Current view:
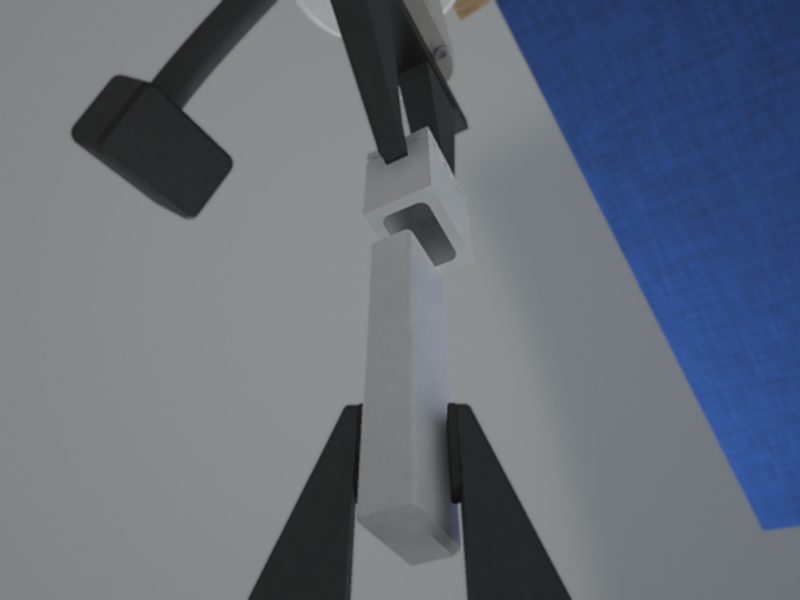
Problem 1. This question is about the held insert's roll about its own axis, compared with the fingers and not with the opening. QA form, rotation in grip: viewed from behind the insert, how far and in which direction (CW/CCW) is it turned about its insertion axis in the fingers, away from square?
27° CCW

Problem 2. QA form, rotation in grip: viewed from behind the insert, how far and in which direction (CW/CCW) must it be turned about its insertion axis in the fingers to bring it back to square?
27° CW

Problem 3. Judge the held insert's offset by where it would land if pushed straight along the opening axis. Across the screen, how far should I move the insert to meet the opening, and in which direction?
2.8 mm to the right

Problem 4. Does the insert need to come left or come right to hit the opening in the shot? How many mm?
Right, 2.8 mm

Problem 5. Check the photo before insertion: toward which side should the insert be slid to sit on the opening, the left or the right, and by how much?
The right, 2.8 mm
